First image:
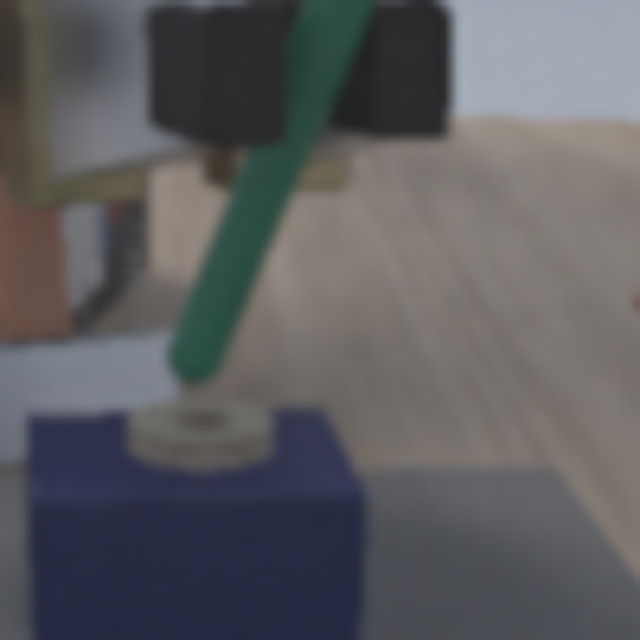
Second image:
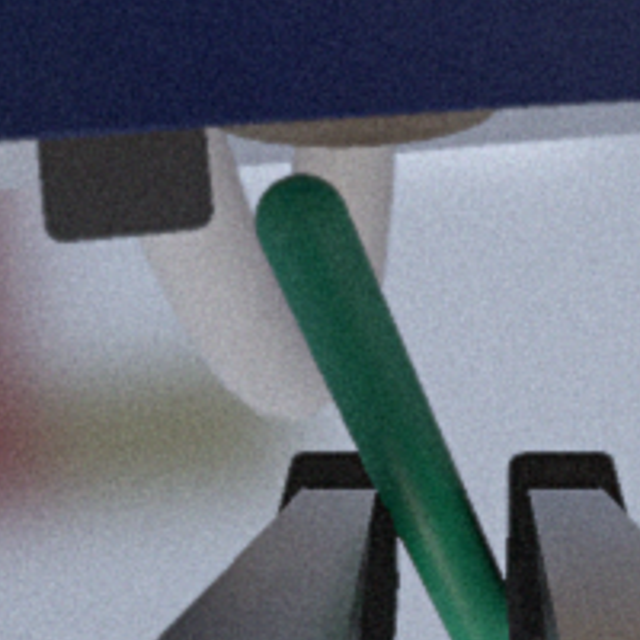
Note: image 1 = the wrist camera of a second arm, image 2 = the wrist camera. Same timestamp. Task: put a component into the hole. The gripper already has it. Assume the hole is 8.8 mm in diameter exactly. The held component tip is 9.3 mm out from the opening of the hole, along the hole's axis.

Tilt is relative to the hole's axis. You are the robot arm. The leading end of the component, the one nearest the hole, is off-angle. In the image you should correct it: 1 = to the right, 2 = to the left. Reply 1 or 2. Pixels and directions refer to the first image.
1
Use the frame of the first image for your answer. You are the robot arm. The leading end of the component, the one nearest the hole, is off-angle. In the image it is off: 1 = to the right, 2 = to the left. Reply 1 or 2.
2
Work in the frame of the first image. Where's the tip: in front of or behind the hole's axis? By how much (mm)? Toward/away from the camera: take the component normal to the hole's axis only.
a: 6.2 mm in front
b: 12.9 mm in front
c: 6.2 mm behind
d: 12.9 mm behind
b
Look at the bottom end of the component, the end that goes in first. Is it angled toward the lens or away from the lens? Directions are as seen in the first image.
away
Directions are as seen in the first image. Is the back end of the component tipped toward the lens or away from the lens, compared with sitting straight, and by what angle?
Toward the lens, 6°
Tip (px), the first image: (184, 381)
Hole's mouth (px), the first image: (201, 420)
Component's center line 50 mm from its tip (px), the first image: (333, 18)
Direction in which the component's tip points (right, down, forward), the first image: [-0.35, 0.83, 0.43]
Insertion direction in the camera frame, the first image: [-0.01, 0.93, 0.36]
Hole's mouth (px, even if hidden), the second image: (350, 104)
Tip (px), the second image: (284, 182)
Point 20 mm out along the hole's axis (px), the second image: (358, 378)
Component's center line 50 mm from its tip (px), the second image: (472, 600)
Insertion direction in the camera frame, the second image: [0.00, -0.94, -0.34]
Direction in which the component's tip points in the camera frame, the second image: [-0.30, -0.81, -0.50]
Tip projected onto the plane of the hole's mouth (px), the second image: (279, 63)
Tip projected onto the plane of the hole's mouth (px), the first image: (183, 451)
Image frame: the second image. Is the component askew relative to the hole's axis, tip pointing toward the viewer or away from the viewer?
Toward
